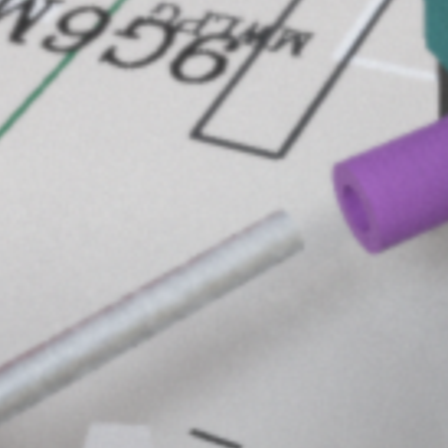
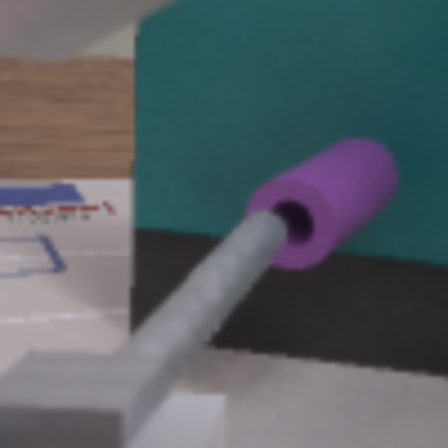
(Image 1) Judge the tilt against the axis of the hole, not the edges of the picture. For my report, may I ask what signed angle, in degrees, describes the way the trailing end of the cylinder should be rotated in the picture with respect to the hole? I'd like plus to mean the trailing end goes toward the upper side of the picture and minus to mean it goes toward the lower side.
+6°
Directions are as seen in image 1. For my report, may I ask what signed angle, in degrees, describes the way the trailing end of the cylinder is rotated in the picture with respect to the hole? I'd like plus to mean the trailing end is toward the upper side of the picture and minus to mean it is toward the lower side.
-6°
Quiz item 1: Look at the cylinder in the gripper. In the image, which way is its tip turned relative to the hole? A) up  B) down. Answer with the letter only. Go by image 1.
A
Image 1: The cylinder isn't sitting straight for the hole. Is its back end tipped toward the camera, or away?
Toward
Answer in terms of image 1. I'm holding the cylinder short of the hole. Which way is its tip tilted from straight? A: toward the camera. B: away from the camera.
B
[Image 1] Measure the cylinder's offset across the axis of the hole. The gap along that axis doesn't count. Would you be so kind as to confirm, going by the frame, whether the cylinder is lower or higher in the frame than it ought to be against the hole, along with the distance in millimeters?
Higher, 1.0 mm
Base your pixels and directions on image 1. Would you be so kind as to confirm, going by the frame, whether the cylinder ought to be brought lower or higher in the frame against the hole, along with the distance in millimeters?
Lower, 1.0 mm
